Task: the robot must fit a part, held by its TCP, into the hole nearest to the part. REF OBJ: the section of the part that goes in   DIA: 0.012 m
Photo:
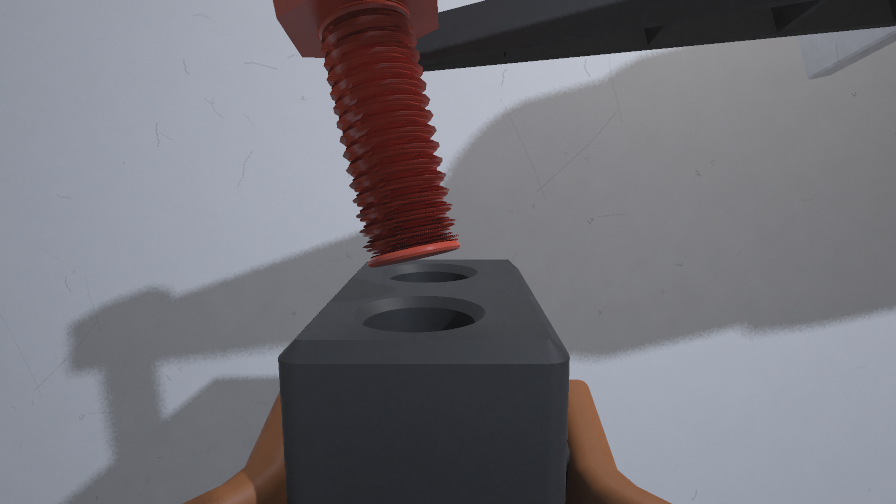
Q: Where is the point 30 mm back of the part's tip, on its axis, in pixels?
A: (363, 22)
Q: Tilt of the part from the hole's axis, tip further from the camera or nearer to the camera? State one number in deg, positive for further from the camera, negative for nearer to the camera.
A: -12
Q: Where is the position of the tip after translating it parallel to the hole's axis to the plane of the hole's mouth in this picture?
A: (415, 308)
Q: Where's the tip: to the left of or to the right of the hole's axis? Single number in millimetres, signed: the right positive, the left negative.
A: -0.4
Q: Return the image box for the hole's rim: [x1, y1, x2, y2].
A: [362, 298, 474, 328]
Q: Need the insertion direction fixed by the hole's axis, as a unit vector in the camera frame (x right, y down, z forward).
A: [0.01, 0.99, 0.16]
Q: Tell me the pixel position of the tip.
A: (414, 258)
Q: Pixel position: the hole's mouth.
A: (419, 311)
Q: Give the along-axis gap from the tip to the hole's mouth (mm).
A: 6.3 mm
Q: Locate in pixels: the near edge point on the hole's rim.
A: (419, 328)
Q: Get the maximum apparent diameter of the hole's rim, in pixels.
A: 112 px
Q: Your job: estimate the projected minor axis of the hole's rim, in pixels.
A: 31 px
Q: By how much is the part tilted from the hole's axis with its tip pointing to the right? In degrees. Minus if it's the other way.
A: 11
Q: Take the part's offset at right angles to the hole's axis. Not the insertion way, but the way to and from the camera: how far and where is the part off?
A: 1.6 mm too far from the camera
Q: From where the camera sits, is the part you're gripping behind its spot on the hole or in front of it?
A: Behind
